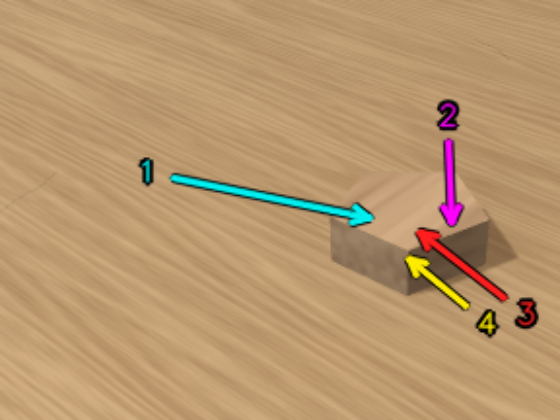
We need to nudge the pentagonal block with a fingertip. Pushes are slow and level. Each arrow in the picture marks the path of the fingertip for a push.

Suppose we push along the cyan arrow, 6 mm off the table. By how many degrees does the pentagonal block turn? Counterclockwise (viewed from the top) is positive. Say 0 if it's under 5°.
0
